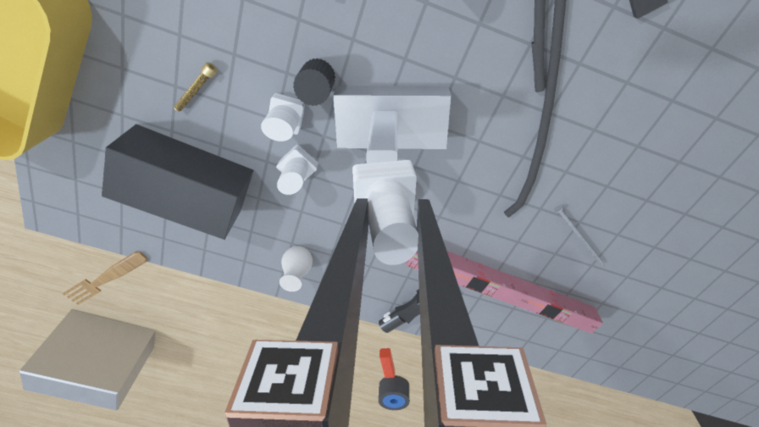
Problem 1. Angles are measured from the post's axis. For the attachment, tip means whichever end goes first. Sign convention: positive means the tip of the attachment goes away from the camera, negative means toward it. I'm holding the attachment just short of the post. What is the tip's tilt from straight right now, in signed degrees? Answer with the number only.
-8
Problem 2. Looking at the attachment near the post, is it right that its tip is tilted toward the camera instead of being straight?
Yes
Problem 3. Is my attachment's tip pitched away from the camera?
No.
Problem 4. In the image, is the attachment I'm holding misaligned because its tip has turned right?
No
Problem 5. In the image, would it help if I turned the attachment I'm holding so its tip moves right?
Yes
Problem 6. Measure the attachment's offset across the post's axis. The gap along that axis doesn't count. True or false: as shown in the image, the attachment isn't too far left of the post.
True
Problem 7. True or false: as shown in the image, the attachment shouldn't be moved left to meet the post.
False
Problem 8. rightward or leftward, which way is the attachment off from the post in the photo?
rightward
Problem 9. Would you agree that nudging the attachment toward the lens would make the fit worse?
Yes
